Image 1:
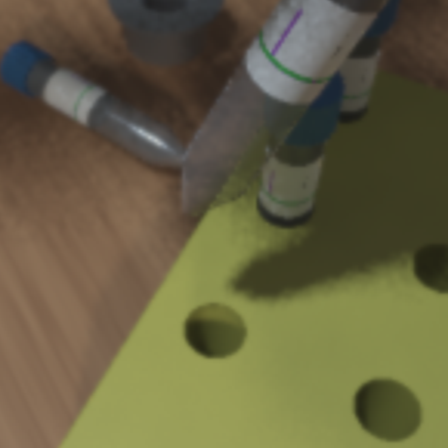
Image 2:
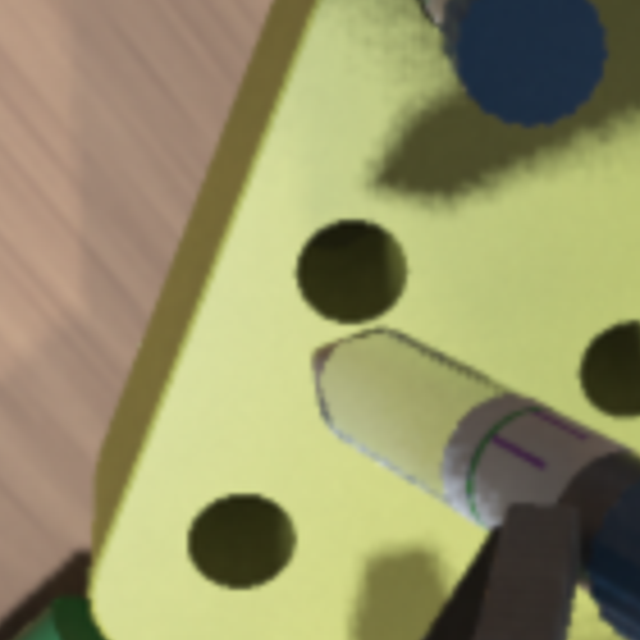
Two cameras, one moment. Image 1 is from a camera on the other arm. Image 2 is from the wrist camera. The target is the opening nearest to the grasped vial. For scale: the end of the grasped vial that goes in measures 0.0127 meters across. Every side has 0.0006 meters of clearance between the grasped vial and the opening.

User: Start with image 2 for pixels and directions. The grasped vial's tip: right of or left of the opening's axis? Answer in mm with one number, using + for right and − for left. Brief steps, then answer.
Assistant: Tip at [323, 358], opening at [352, 272]
Gap along the axis ≈ 38.7 mm
Pushed straight in, it lands at [297, 251]
Its miss has a component of 47.0 px left
Scale that way ≈ 8.11 px/mm
Offset = 47.0 / 8.11 = 5.8 mm
Answer: -5.8

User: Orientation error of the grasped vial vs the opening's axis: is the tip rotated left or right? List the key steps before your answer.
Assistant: Tip at [323, 358]
50 mm back along its center line: [580, 503]
If it were straight, that would be at [373, 561]
The difference has a component of 216.9 px right
At about 11.65 px/mm, that's 216.9 / 11.65 = 18.6 mm
Its back end leans asin(18.6 / 50) = 22° that way, so its tip points left
Answer: Left

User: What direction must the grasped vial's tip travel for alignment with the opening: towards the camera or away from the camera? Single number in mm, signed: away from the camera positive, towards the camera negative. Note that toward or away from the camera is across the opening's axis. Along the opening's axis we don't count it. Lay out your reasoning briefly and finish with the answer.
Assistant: Image 2: tip at [323, 358], opening at [352, 272]
Image 1: tip at [189, 209], opening at [215, 330]
Let g be the gap along the axis, d the offset away from image 2's camera, and s the offset to the right in image 2
s ≈ -5.8 mm
In image 2 it looks 8.0 mm out along the axis: 0.32 g + 0.95 d + 0.03 s = 8.0
In image 1 it looks 21.7 mm out along the axis: 0.5 g - 0.84 d + 0.22 s = 21.7
Solving: g = 38.6 mm, d = -4.4 mm
Answer: 4.4

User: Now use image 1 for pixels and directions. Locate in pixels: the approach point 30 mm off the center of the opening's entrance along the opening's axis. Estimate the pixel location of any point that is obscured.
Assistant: [222, 251]

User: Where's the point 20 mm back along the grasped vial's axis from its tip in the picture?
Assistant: [236, 141]

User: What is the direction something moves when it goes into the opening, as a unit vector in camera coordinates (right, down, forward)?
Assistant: [0.01, 0.62, 0.78]

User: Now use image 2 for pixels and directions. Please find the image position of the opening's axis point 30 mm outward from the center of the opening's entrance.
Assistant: [378, 353]

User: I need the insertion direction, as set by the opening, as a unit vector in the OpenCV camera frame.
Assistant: [-0.27, -0.38, 0.89]

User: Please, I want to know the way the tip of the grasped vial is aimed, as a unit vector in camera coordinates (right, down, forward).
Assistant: [-0.61, -0.28, 0.74]

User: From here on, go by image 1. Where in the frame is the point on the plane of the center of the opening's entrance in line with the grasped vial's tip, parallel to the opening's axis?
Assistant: [185, 316]

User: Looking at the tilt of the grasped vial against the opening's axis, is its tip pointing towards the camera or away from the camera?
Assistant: Towards

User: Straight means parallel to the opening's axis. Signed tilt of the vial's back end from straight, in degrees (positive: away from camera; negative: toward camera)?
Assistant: +3°
